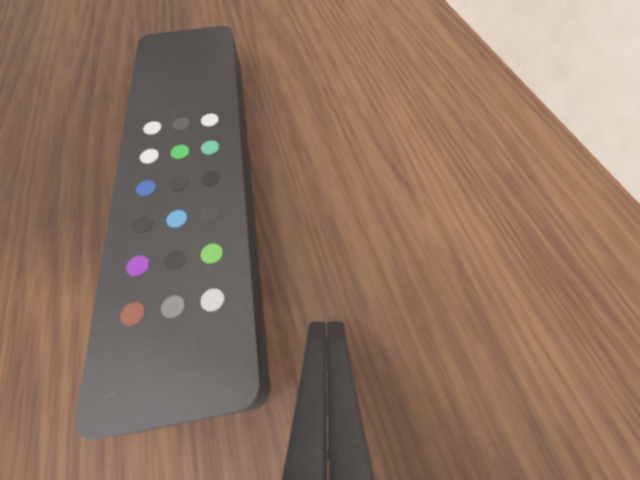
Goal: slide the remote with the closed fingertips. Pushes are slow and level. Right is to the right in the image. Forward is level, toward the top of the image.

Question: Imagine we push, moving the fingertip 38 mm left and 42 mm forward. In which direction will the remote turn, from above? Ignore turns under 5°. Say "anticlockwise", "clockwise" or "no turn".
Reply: clockwise
